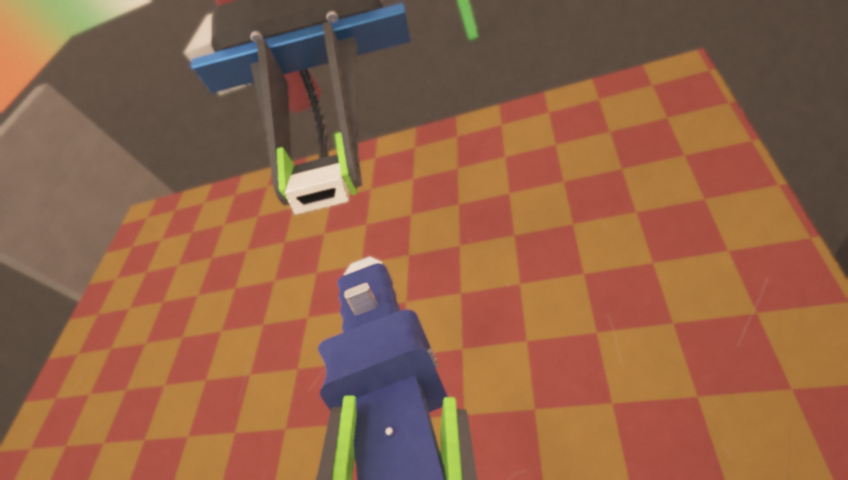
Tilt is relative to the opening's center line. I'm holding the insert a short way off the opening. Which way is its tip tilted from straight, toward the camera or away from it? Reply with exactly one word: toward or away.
away
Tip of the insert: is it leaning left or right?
Left.
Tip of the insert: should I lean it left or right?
Right.
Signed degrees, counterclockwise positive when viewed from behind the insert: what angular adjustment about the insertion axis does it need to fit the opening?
-4.1
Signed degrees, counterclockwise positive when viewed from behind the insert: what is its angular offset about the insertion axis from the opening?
+4.1
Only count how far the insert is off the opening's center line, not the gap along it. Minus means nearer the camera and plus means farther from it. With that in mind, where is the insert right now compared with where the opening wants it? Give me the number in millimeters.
+11 mm
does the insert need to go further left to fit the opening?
yes
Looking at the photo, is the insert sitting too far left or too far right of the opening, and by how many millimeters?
Too far right, 17 mm
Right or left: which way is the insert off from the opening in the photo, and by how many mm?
Right, 17 mm
